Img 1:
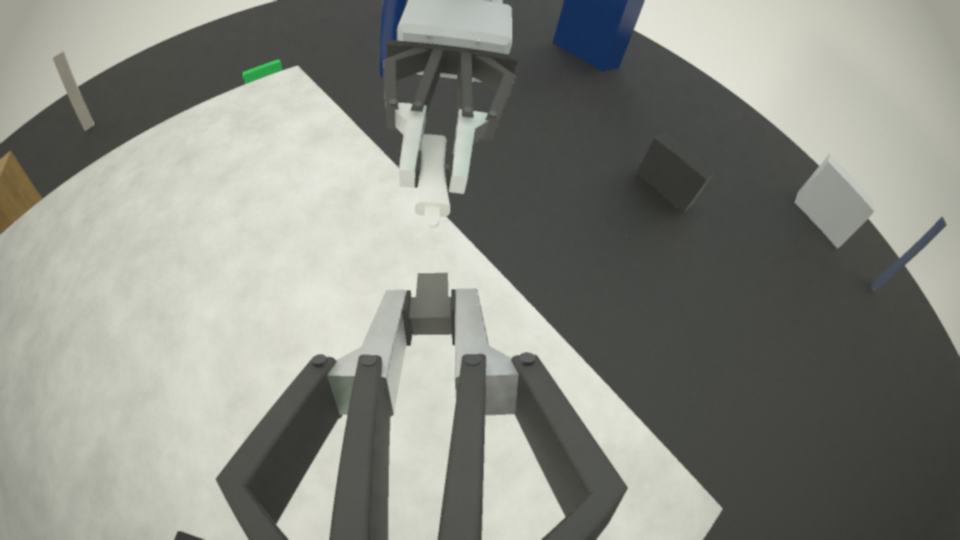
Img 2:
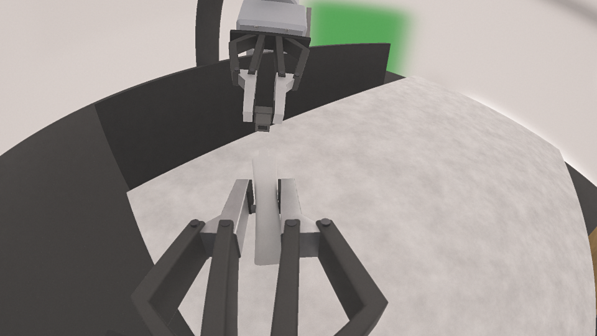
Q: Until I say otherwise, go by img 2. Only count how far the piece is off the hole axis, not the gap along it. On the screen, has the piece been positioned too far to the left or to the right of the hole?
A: It has been positioned too far to the right.
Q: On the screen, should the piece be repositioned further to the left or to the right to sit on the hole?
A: It should be repositioned further to the left.
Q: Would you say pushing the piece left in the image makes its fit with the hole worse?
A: No
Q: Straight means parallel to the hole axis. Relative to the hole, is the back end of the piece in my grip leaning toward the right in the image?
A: Yes
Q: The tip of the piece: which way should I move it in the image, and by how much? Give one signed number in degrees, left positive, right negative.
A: -3°
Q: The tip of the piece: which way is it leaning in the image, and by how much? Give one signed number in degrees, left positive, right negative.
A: 3°
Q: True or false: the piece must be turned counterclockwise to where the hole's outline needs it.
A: False
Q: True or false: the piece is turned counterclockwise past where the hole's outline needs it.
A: True
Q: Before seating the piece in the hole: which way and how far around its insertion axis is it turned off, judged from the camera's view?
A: counterclockwise 9°
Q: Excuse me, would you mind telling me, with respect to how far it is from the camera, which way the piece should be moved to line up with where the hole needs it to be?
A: Farther from the camera
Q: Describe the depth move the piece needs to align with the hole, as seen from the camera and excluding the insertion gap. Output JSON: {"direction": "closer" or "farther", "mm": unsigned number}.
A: {"direction": "farther", "mm": 4.0}
